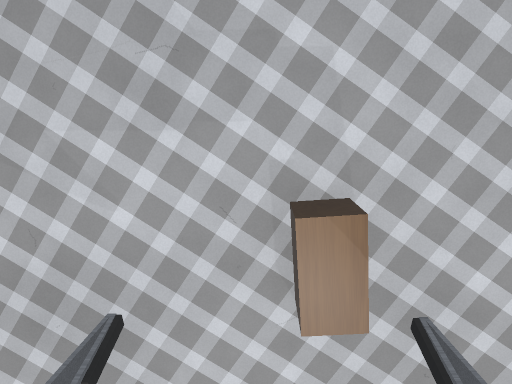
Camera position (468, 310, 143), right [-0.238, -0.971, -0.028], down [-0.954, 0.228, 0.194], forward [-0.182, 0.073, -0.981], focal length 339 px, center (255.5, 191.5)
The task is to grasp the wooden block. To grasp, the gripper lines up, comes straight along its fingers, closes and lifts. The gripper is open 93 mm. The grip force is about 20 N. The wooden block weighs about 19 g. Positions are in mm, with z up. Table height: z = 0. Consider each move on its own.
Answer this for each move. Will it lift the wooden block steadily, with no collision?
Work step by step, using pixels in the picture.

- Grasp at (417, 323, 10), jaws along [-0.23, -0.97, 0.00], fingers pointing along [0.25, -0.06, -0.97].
Open fingertips: (154, 254) and (378, 255)
Their height above the table: 10 mm
Way in: clear.
The fingers overlap it by 18 mm from their tips.
Width at the pads: 24 mm
Once gripped, the pads press on it head-on.
Weight: about 19 g
Center of mass: (326, 263)
The pads can hold that.
Answer: Yes

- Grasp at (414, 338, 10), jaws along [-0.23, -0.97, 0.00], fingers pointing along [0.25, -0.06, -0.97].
Open fingertips: (121, 266) and (342, 268)
Their height above the table: 10 mm
Way in: a finger hits the wooden block at (356, 304).
Answer: No

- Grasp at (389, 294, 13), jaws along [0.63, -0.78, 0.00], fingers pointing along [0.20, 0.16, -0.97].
Open fingertips: (278, 379) and (425, 218)
Their height above the table: 13 mm
Way in: clear.
The fingers overlap it by 15 mm from their tips.
They only catch its edge, so the first finger pushes it aside.
Answer: No
